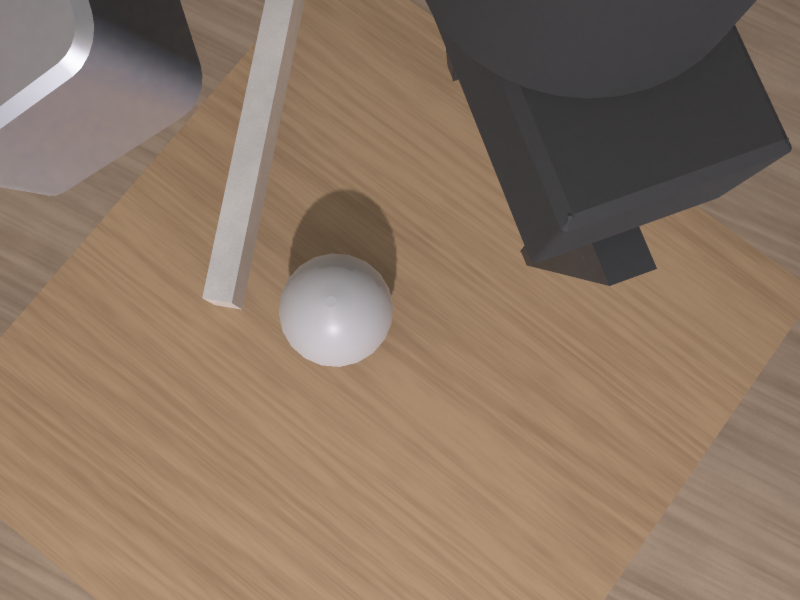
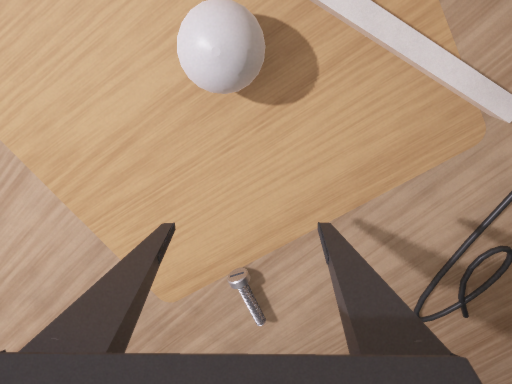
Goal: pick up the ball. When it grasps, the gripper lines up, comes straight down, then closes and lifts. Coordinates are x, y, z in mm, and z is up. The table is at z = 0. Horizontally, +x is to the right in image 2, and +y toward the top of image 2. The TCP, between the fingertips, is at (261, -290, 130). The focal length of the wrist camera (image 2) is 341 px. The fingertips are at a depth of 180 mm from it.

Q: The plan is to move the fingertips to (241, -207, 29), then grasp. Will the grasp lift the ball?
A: Yes.

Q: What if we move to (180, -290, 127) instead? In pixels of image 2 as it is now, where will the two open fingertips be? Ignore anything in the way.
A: (27, 221) and (165, 221)

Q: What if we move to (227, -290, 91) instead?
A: (136, 193) and (254, 192)

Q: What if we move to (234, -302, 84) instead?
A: (152, 204) and (264, 204)

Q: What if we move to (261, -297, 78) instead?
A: (194, 194) and (305, 194)
